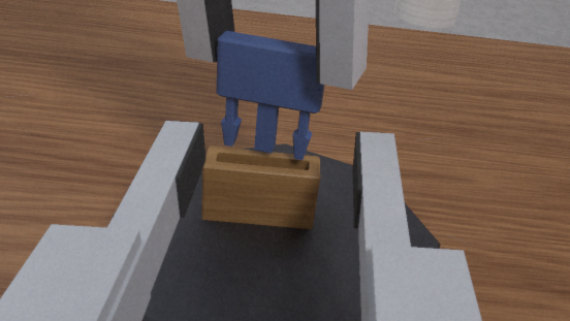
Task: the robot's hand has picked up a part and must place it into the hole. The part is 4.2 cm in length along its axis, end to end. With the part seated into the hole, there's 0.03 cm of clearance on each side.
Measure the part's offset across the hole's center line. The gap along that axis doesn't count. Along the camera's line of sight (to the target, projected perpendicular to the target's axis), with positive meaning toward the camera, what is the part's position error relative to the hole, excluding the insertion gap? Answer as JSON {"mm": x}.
{"mm": -5}

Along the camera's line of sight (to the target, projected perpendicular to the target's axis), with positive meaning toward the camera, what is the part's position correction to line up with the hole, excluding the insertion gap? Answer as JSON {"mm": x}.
{"mm": 5}

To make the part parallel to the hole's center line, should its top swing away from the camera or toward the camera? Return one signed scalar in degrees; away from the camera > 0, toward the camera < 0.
0.0

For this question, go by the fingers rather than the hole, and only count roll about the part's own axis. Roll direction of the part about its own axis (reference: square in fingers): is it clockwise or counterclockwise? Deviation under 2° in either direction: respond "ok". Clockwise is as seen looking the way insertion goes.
counterclockwise

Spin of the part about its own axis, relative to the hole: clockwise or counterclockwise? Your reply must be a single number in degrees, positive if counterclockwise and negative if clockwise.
-10.3

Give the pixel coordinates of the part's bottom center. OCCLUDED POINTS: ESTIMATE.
(264, 148)

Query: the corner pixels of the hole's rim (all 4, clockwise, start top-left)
(218, 152), (309, 160), (309, 170), (215, 161)

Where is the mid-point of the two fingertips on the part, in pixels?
(274, 62)

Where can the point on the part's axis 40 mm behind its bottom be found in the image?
(273, 49)

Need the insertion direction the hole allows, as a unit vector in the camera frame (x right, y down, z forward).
[-0.11, 0.86, 0.49]

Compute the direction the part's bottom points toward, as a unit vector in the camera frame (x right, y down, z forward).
[-0.11, 0.86, 0.49]

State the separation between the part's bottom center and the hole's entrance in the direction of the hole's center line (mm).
2 mm

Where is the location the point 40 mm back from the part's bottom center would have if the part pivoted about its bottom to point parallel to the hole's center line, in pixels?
(273, 49)

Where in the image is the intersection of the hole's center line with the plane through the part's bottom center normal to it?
(263, 156)

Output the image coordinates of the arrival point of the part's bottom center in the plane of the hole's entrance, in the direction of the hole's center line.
(264, 153)
